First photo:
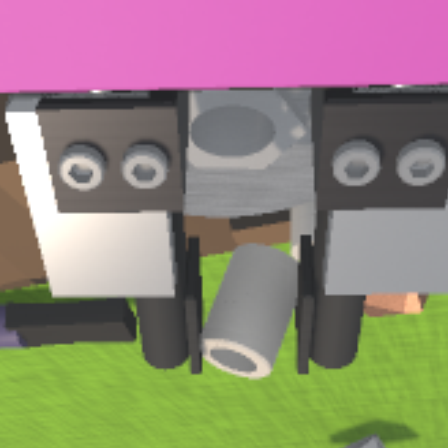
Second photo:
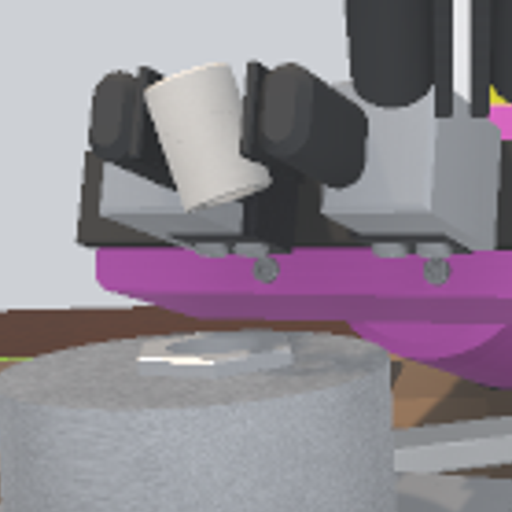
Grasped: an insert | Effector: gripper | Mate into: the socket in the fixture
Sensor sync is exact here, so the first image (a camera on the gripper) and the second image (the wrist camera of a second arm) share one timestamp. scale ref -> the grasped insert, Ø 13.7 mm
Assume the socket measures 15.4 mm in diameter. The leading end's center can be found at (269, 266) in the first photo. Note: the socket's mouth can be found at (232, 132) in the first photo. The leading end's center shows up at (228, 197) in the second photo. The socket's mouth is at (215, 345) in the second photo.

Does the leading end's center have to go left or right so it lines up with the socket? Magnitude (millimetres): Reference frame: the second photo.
Left, 3 mm
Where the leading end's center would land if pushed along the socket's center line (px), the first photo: (268, 148)
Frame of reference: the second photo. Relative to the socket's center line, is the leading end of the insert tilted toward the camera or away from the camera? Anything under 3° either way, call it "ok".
Toward
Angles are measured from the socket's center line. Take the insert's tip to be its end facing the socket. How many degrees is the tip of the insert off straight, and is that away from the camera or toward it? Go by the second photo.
10.7°, toward the camera
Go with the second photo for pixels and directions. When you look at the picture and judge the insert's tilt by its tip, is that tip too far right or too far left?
The tip is too far right.
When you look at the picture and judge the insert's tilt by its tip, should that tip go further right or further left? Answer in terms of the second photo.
The tip should go further left.
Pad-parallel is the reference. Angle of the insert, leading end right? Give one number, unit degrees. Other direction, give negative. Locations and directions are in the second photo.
19.1
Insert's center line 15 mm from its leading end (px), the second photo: (195, 103)
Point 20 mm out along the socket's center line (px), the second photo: (207, 218)
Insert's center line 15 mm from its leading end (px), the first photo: (241, 339)
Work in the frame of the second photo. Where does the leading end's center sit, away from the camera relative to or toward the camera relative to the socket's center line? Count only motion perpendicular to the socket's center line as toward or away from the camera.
Toward
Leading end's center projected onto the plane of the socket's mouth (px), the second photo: (238, 352)
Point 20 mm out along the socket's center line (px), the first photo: (231, 233)
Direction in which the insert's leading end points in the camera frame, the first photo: [0.34, -0.91, 0.25]
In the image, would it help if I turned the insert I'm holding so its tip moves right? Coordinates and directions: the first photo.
No
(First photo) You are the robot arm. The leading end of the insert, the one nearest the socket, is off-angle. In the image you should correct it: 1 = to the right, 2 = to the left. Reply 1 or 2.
2
